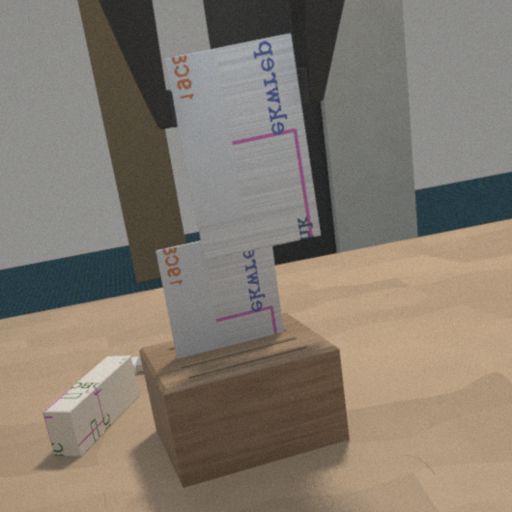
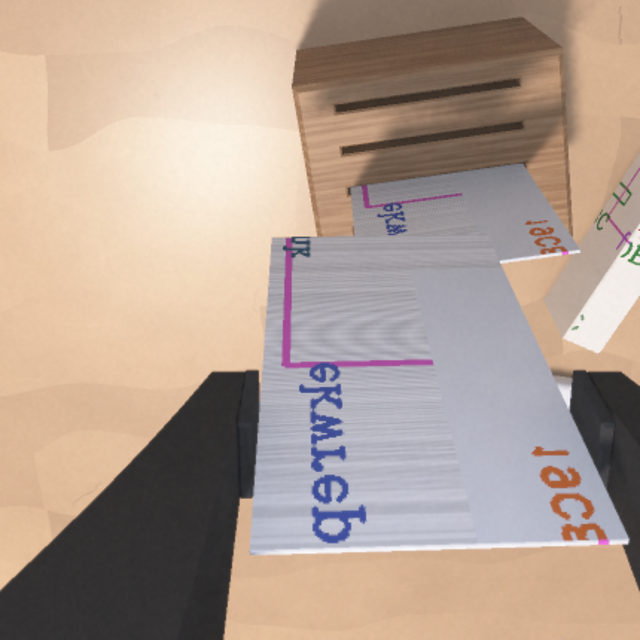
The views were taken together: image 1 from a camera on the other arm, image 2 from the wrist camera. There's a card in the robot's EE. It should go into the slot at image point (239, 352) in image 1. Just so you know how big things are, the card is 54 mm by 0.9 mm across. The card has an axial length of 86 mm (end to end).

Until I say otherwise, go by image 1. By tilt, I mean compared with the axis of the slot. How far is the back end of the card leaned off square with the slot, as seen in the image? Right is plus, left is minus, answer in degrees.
-2°
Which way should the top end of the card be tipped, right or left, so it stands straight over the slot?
It should be tipped right.
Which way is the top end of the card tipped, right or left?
It's tipped left.
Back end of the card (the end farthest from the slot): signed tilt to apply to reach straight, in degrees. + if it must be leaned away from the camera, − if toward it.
-2°
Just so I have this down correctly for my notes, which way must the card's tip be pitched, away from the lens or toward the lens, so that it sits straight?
Away
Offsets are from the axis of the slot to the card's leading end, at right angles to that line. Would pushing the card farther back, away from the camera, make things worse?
Yes
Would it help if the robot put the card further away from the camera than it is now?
No
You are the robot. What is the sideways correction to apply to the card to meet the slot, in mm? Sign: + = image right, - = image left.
-17.8 mm
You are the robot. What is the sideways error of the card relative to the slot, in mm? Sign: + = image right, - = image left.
+17.8 mm
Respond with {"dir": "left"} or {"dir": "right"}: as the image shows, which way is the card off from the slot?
{"dir": "right"}
